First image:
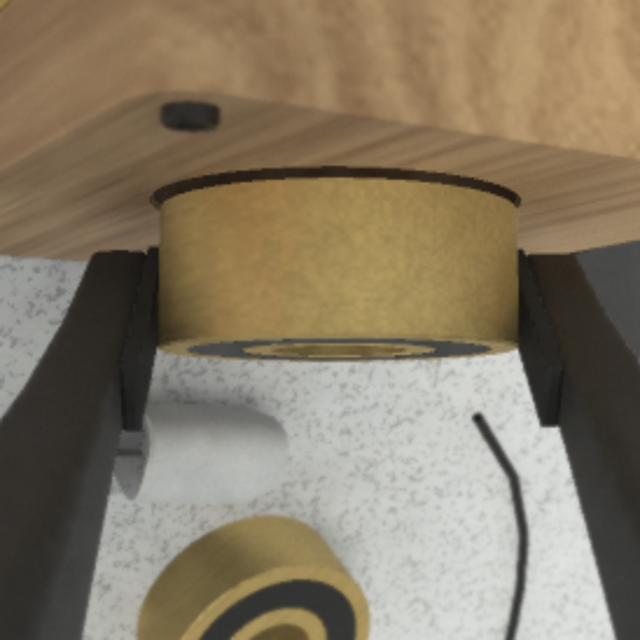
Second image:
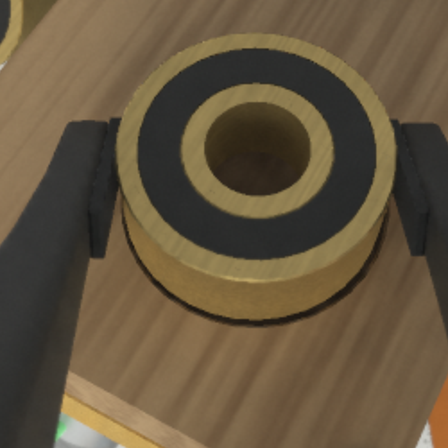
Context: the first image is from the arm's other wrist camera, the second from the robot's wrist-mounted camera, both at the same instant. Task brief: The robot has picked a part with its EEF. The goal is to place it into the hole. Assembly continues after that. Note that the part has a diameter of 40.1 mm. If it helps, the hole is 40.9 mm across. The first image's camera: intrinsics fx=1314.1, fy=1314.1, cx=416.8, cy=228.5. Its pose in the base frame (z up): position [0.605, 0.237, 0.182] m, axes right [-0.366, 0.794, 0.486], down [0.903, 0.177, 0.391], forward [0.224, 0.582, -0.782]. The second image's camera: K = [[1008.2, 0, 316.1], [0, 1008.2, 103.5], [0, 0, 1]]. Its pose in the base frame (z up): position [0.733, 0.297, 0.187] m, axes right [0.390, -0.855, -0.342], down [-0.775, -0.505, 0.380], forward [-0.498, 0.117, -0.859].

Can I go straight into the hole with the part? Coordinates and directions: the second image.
Yes. It's lined up and straight, so guide it straight in.
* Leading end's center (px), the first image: (339, 213)
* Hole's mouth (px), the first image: (336, 204)
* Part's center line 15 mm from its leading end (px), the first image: (339, 345)
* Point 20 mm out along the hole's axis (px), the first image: (336, 381)
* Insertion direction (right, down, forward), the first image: [-0.01, -0.99, 0.16]
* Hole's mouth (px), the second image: (256, 197)
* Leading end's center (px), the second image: (254, 194)
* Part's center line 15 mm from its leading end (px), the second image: (257, 149)
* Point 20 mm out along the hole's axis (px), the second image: (261, 136)
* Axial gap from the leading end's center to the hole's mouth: 1.0 mm
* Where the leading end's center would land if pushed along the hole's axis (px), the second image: (254, 197)
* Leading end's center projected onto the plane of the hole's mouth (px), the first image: (339, 204)
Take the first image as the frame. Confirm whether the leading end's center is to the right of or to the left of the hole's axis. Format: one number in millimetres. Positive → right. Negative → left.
0.3
